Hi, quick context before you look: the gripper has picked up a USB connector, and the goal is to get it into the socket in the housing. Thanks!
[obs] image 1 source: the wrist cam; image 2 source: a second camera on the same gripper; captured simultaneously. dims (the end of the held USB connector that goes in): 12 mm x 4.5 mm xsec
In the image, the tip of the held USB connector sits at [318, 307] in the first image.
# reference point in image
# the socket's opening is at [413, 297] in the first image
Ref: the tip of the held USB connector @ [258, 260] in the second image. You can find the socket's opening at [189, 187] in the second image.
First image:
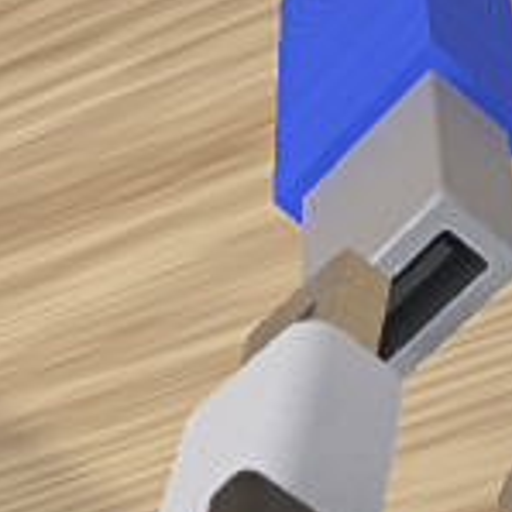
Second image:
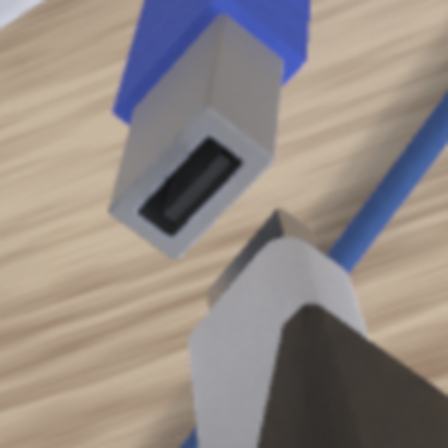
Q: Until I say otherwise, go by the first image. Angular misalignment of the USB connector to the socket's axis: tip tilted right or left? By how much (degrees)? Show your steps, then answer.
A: Tip at [318, 307]
10 mm back along its center line: [298, 389]
If it were straight, that would be at [318, 376]
The difference has a component of 21.1 px left
At about 14.02 px/mm, that's 21.1 / 14.02 = 1.5 mm
Its back end leans asin(1.5 / 10) = 9° that way, so its tip points right
Answer: Right, 9°
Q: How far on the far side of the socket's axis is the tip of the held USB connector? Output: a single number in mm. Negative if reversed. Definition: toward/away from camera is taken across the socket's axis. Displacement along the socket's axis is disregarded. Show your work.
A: The first image: tip at [318, 307], socket at [413, 297]
The second image: tip at [258, 260], socket at [189, 187]
Let g be the gap along the axis, d the offset away from the first image's camera, and s the offset to the right in the first image
s ≈ -7.3 mm
In the first image it looks 0.1 mm out along the axis: 0.49 g + 0.87 d + 0.04 s = 0.1
In the second image it looks 6.0 mm out along the axis: 0.5 g - 0.83 d + 0.23 s = 6.0
Solving: g = 8.3 mm, d = -4.2 mm
Answer: -4.2
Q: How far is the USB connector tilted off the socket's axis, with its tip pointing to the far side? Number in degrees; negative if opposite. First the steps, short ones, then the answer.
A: Tip at [318, 307]
10 mm back along its center line: [298, 389]
If it were straight, that would be at [318, 376]
The difference has a component of 13.4 px to the far side
At about 11.99 px/mm, that's 13.4 / 11.99 = 1.1 mm
Its back end leans asin(1.1 / 10) = 6° that way, so its tip points to the near side
Answer: -6
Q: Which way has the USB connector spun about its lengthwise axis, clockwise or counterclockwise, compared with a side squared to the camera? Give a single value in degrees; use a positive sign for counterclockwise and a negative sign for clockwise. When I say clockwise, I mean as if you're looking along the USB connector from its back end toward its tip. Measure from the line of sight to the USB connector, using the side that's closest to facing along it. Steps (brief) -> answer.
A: Across its tip, its midline runs from [296, 289] to [341, 324]
Square to the camera, that would run from [289, 300] to [347, 314]
So it's rolled about 29° clockwise
Answer: -29
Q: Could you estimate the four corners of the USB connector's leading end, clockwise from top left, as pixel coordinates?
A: [246, 334], [348, 242], [393, 279], [291, 368]
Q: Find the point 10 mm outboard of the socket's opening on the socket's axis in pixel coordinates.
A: [418, 362]
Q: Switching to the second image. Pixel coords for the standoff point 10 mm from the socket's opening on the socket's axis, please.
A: [180, 237]
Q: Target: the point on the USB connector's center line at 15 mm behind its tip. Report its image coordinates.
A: [272, 328]
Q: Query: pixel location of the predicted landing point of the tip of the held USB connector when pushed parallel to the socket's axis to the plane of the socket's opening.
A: [262, 218]
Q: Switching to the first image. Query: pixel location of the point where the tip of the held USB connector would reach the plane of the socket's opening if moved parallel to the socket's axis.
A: [318, 255]
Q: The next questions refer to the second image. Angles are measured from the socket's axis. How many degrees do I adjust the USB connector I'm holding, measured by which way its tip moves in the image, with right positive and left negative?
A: 7°
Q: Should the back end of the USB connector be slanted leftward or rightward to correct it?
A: It should be slanted leftward.
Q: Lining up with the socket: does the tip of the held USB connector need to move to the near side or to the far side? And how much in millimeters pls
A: Near side, 2.5 mm
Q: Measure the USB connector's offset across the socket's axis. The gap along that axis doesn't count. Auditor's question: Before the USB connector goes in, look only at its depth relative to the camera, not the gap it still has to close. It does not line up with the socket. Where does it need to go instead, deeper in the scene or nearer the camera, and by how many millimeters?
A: Nearer the camera, 2.5 mm
